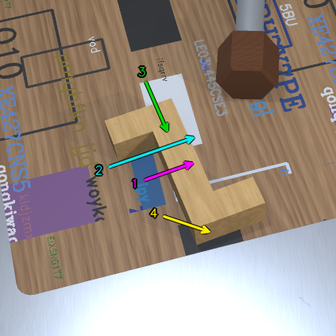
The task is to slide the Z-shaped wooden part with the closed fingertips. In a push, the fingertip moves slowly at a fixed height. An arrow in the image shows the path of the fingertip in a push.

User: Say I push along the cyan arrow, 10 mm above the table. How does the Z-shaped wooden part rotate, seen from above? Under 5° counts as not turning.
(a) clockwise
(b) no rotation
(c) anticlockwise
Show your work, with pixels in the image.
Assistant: The push goes from [109, 166] to [193, 137].
In the image, it goes mostly right.
The center of mass is at [183, 169].
The push's line passes above the center of mass.
Pushing right, above the center of mass, turns it clockwise.
Answer: a
